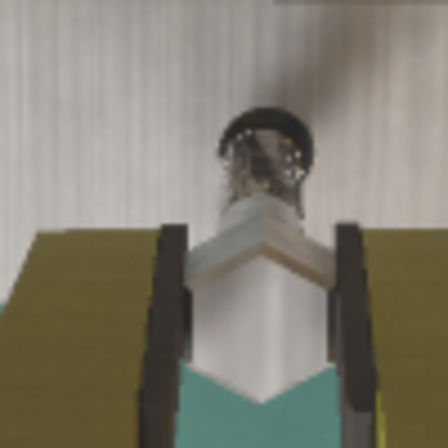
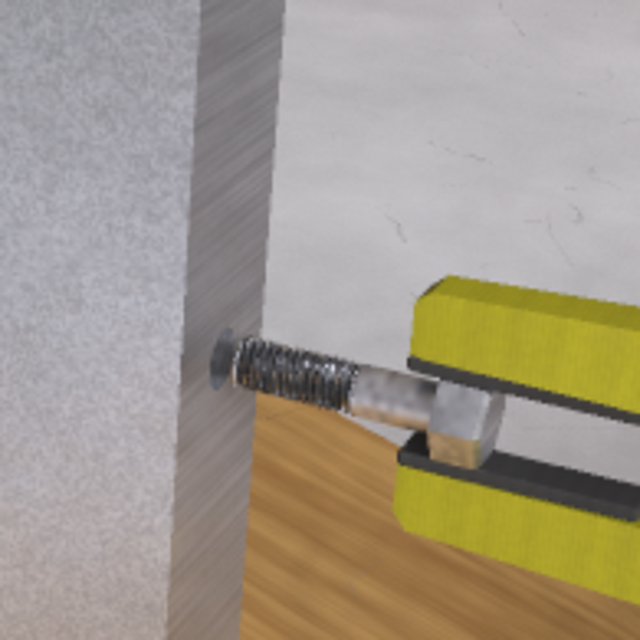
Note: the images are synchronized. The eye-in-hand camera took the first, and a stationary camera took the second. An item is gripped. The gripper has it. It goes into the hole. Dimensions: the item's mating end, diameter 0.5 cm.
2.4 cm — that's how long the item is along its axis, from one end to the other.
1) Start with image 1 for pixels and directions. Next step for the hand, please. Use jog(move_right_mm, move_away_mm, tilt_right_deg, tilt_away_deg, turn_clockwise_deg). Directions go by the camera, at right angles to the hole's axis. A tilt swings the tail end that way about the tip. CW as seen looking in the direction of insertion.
jog(0.4, -0.1, 0, 0, 0)
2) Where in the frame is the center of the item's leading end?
(260, 165)
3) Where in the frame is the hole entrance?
(266, 152)
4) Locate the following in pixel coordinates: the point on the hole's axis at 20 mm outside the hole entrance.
(265, 278)
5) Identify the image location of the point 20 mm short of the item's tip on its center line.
(260, 296)
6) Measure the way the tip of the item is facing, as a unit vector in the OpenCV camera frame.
[-0.12, -0.26, 0.96]
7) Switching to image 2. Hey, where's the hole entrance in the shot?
(222, 359)
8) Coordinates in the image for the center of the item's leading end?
(242, 360)
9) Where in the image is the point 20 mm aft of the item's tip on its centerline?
(449, 412)
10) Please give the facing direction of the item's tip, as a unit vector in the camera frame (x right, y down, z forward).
[-0.95, -0.25, 0.18]
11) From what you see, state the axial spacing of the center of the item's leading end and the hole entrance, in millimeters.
2 mm
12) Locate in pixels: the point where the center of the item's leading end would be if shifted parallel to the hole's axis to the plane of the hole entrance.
(221, 356)
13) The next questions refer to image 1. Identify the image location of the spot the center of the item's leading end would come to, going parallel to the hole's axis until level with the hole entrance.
(260, 154)
